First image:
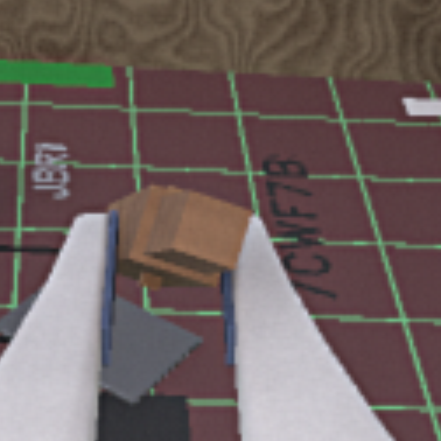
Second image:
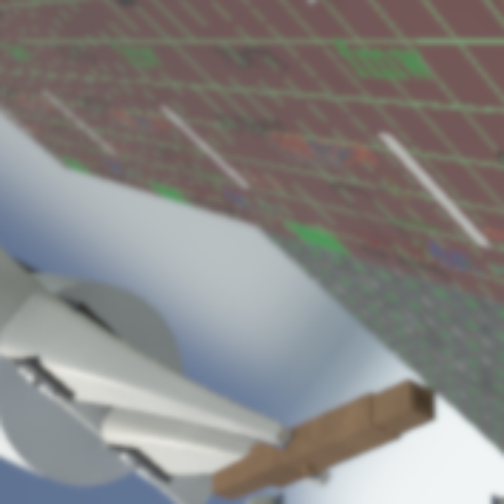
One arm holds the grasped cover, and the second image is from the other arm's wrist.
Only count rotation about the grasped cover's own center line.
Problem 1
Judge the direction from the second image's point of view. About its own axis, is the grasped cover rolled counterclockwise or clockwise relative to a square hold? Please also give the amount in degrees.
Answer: counterclockwise, 18 degrees
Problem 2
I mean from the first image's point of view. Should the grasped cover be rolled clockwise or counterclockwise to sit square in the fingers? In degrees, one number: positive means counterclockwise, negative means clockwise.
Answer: +18
